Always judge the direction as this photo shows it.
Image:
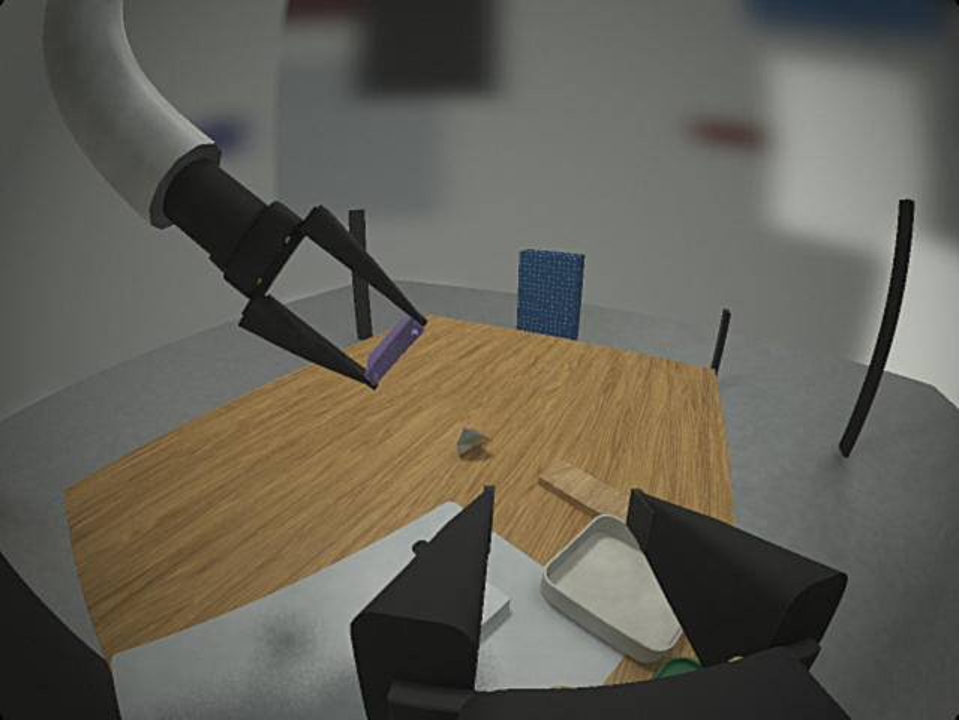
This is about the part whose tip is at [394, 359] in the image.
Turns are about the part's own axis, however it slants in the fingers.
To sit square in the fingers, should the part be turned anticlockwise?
Yes
